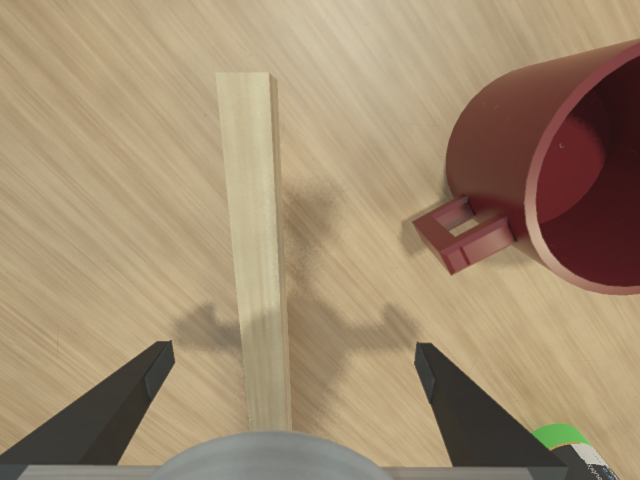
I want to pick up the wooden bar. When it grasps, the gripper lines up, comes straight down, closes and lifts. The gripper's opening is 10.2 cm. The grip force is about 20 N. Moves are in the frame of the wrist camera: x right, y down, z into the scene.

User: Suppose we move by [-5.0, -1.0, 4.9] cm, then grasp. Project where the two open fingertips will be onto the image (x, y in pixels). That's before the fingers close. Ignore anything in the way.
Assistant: [122, 306] and [303, 307]

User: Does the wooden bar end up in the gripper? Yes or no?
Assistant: Yes

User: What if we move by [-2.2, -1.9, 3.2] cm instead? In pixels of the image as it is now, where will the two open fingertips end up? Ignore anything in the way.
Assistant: [156, 293] and [354, 295]

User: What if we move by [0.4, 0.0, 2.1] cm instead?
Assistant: [199, 337] and [410, 338]
